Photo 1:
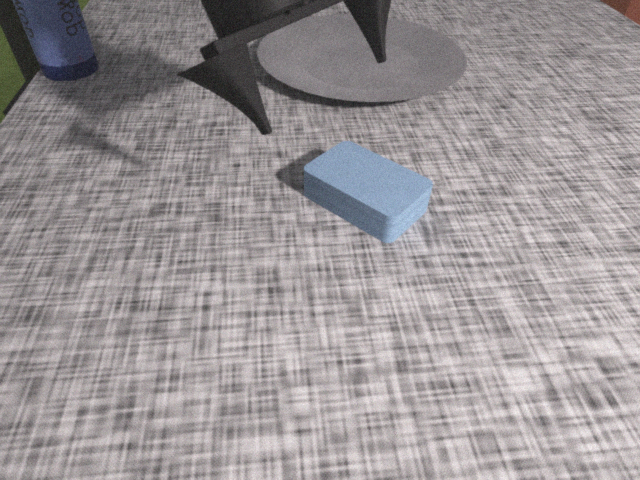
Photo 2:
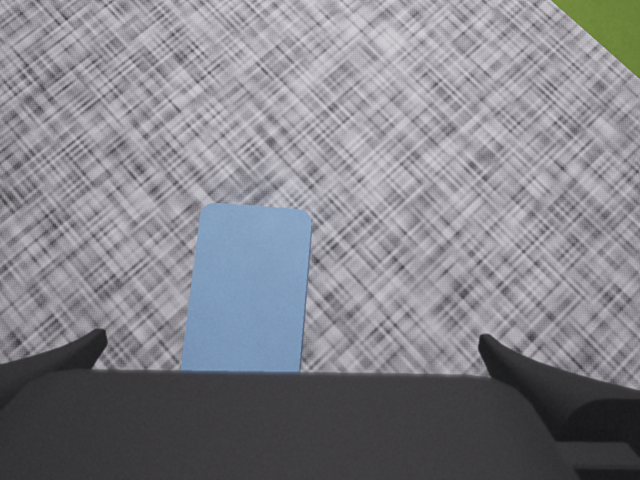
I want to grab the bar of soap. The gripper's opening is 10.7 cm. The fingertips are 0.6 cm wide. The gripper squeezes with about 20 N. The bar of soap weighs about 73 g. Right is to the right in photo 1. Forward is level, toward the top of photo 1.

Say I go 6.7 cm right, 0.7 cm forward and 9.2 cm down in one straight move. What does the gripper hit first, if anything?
The table
